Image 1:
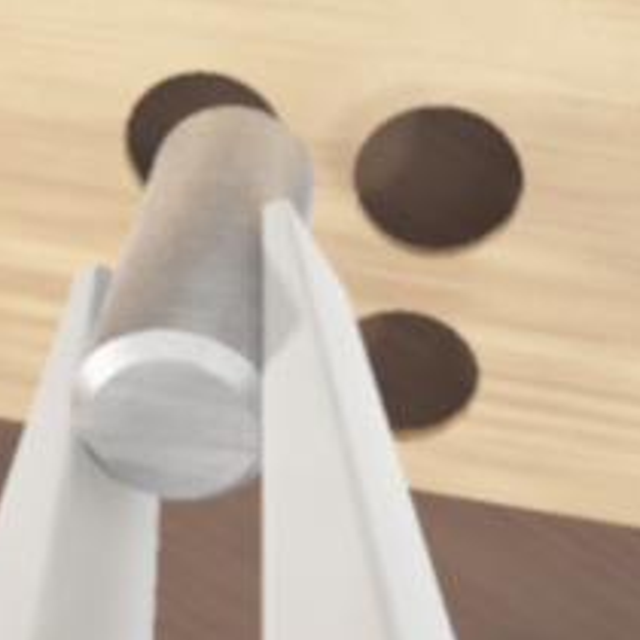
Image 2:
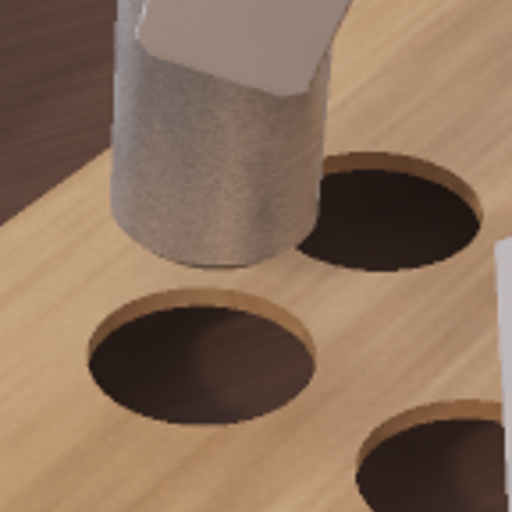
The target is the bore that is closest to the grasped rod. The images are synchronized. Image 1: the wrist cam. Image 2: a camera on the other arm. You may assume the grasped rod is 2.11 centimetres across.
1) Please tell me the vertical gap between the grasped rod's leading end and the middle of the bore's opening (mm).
12.1 mm
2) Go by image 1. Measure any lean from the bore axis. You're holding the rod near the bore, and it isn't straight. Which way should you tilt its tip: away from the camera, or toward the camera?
away
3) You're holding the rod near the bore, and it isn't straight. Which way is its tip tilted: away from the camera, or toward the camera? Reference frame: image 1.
toward
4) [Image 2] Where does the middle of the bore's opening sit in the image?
(201, 354)
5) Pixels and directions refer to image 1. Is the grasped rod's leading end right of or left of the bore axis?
right
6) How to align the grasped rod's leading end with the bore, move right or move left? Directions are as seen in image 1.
left
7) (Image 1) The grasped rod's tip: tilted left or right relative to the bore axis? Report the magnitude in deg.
left, 1.7°
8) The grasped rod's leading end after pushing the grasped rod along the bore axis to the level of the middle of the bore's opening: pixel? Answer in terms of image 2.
(212, 316)
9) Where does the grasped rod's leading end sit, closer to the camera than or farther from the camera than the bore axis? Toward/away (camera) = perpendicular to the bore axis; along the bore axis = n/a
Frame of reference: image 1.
closer
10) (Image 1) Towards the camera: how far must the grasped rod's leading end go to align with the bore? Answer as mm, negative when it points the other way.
-4.2
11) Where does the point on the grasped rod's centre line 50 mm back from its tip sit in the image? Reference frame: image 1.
(178, 400)
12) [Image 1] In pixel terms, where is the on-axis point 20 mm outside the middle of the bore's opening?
(180, 213)
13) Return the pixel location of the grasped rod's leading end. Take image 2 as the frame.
(213, 221)
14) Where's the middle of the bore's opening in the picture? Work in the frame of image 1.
(204, 149)
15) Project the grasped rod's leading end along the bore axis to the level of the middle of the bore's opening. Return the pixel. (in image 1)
(248, 136)
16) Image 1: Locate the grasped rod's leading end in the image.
(236, 172)
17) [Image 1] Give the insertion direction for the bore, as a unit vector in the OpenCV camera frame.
[0.16, -0.46, 0.87]
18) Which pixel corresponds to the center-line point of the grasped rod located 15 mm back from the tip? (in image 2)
(220, 97)
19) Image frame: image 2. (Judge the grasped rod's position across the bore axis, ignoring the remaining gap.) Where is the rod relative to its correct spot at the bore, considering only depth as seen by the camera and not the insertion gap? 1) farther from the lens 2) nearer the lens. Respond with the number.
1
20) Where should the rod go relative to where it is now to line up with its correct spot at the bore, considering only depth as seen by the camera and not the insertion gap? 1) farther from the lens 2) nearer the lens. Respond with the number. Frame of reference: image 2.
2
